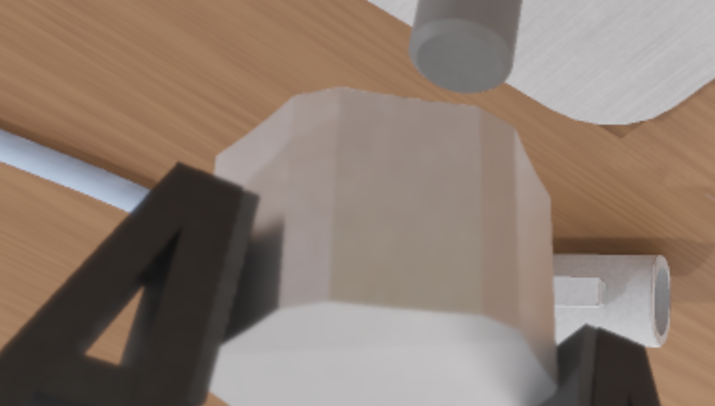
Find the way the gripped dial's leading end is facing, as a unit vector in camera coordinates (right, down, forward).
[-0.07, -0.90, 0.44]

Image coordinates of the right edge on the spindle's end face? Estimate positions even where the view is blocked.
(502, 73)

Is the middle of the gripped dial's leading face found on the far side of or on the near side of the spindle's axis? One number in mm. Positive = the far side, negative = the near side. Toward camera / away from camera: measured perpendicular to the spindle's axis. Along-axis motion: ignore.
1.8

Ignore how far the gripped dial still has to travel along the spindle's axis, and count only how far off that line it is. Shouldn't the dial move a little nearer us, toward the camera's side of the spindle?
Yes

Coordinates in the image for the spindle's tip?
(459, 64)

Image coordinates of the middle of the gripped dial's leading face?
(387, 186)

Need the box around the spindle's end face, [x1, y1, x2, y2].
[416, 33, 502, 93]

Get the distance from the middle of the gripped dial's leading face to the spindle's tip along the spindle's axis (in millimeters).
12.6 mm

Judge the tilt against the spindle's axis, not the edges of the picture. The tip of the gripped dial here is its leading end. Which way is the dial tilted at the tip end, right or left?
Left

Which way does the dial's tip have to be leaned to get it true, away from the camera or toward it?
Away
